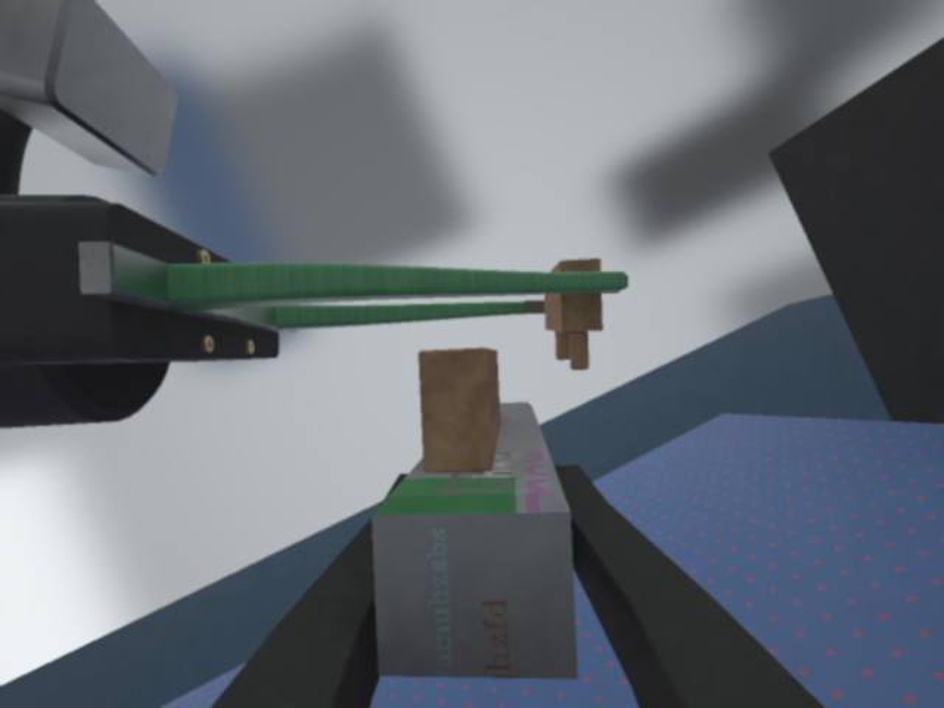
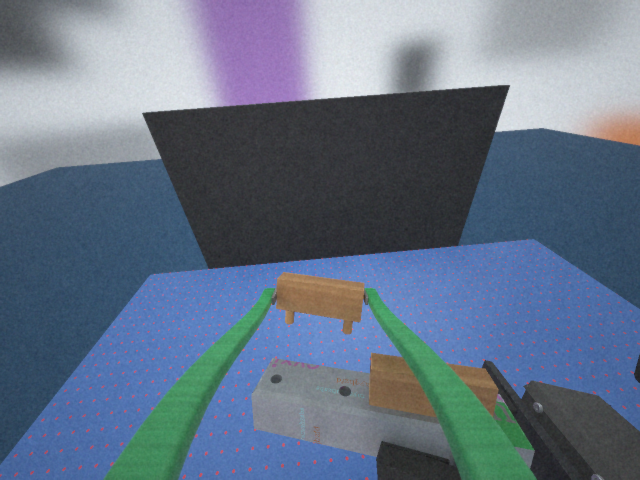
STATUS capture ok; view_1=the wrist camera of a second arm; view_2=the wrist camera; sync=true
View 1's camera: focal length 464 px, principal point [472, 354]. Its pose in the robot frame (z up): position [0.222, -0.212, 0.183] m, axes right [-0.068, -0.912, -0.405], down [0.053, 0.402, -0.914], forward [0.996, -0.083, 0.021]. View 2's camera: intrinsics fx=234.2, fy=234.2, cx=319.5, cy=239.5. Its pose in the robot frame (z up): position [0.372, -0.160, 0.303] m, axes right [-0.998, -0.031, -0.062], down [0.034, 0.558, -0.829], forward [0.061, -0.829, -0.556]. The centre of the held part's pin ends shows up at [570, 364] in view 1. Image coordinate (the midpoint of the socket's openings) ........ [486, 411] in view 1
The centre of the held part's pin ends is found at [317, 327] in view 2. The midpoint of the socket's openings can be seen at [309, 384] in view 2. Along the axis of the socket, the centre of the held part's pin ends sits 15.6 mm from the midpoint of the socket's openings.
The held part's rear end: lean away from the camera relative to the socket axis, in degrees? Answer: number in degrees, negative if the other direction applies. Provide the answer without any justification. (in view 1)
-4
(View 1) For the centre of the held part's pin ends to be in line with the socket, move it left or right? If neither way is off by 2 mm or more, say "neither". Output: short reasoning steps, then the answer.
Leading end at [570, 364], socket at [486, 411]
Gap along the axis ≈ 15.6 mm
Pushed straight in, it lands at [572, 407]
Its miss has a component of 86.2 px right
Scale that way ≈ 2.82 px/mm
Offset = 86.2 / 2.82 = 30.6 mm
So: left
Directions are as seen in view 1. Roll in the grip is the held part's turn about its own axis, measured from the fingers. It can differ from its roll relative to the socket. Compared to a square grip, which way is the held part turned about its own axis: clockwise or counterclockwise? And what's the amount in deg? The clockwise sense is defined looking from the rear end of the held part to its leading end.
clockwise, 11 deg
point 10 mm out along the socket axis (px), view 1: [485, 383]
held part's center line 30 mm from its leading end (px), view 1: [567, 279]
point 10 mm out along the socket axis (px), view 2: [309, 369]
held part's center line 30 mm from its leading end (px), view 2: [320, 285]
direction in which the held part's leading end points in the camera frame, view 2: [-0.06, 0.97, 0.23]
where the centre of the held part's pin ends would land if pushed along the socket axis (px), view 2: [317, 347]
